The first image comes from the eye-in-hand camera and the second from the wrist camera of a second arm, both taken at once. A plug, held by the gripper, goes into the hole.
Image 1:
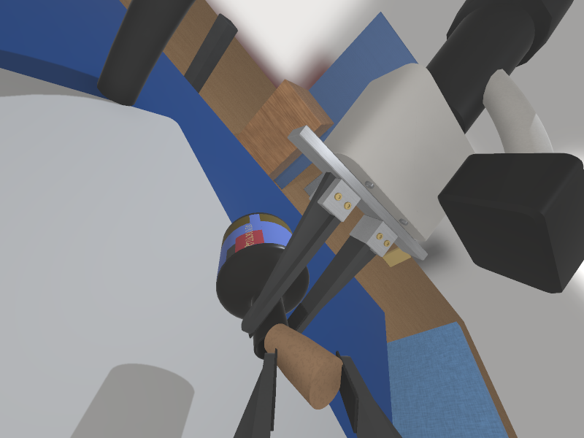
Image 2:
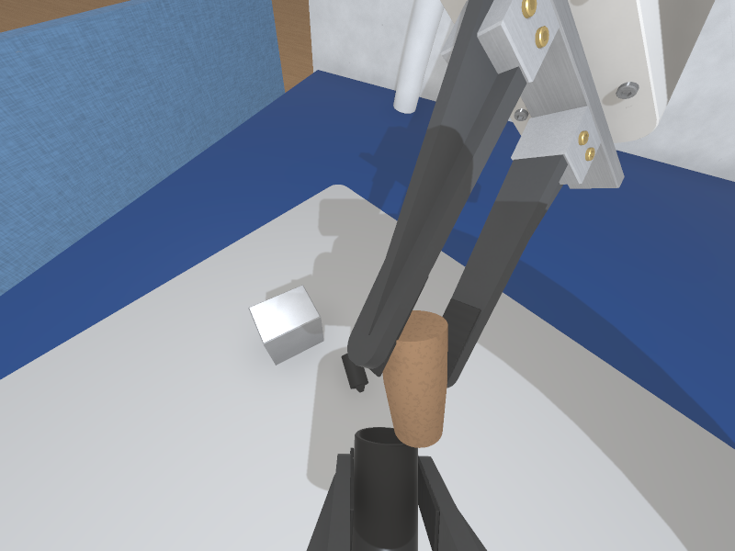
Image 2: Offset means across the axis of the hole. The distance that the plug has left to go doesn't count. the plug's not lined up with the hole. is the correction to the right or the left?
to the left
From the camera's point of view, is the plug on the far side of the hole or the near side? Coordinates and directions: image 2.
The near side
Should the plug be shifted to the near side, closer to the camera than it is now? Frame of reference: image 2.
No
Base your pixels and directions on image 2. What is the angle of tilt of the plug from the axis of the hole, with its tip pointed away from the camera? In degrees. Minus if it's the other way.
31
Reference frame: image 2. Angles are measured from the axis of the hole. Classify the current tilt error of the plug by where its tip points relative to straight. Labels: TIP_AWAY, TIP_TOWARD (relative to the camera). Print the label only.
TIP_AWAY
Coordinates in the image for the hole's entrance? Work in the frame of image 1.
[273, 347]
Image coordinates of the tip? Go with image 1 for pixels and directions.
[276, 338]
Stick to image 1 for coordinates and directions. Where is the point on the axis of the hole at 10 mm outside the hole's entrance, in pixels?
[275, 365]
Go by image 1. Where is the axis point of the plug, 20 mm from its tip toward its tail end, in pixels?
[302, 361]
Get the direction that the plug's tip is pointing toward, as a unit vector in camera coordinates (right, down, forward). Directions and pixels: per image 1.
[-0.62, -0.09, 0.78]
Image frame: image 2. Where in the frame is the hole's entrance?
[386, 435]
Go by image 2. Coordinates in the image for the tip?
[418, 427]
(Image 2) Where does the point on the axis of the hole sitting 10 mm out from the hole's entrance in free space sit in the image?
[387, 403]
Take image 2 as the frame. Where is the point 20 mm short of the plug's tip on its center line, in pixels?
[414, 370]
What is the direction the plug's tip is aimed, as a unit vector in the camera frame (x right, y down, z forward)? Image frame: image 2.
[0.10, 0.96, 0.27]
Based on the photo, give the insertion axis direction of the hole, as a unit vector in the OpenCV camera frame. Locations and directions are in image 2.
[-0.05, 0.97, -0.25]
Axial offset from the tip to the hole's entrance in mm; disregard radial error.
5.2 mm
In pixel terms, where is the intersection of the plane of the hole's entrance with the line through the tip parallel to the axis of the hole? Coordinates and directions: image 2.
[417, 446]
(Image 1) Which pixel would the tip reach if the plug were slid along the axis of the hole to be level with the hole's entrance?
[275, 329]
